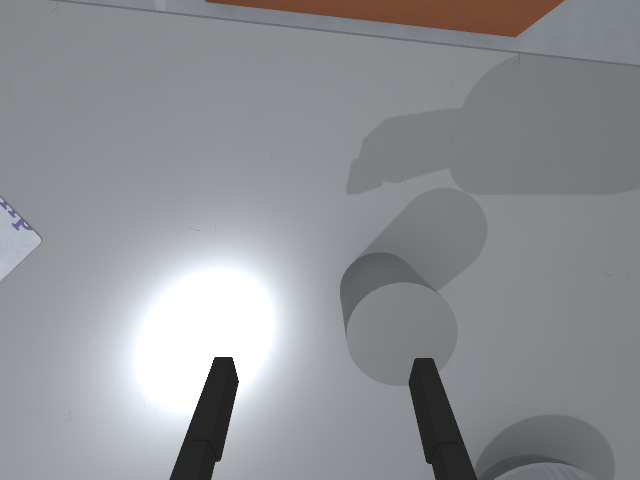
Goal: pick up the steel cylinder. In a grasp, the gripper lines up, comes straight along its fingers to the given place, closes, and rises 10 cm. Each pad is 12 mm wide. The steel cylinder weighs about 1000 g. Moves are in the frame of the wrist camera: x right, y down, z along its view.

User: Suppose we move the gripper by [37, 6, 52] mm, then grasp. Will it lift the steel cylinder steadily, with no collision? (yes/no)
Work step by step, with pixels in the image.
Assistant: Open fingertips: [335, 339] and [454, 340]
Their height above the table: 50 mm
Way in: clear.
The fingers overlap it by 17 mm from their tips.
Width at the pads: 50 mm
Once gripped, the pads press on it about 10° from head-on.
Weight: about 1000 g
Center of mass: [388, 309]
The pads can hold that.
Answer: yes
